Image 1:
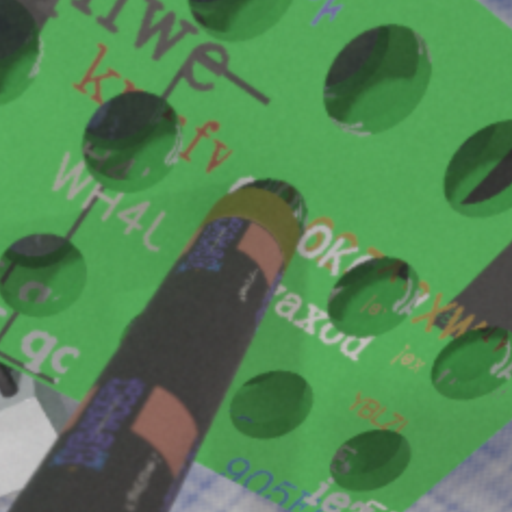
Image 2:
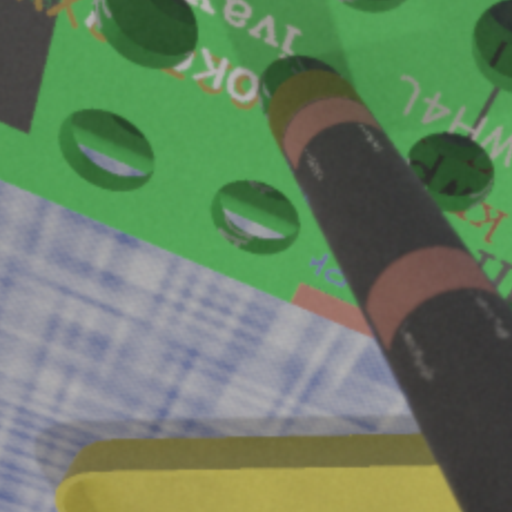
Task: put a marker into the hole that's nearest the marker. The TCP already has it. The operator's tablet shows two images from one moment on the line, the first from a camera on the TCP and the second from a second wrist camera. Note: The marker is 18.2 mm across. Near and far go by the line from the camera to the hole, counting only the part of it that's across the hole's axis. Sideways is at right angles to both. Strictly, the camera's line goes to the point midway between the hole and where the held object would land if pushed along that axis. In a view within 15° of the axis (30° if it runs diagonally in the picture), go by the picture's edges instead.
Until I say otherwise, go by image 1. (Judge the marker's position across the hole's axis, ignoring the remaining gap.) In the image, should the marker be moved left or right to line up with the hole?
Right

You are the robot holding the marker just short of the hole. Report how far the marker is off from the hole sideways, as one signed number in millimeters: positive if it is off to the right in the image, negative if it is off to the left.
-1.9 mm

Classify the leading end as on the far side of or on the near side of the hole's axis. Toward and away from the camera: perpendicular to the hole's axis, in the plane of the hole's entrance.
near side

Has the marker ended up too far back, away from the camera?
No

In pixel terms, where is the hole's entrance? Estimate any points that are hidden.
(259, 225)

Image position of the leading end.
(251, 232)

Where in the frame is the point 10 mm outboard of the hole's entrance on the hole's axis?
(271, 247)

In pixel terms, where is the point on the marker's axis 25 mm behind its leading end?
(217, 291)

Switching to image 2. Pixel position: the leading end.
(315, 114)

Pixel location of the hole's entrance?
(306, 101)

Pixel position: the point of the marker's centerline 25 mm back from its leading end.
(348, 169)

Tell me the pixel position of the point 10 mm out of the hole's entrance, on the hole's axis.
(294, 124)

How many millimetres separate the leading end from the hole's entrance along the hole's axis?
4.6 mm

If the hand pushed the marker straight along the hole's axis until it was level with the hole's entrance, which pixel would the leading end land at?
(320, 104)

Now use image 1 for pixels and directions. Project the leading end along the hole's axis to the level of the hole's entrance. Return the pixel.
(246, 222)

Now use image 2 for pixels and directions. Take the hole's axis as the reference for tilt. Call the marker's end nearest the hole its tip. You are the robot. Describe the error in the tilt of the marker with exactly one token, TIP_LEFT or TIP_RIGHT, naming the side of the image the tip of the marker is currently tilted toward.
TIP_LEFT

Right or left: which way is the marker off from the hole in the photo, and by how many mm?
Right, 2.6 mm
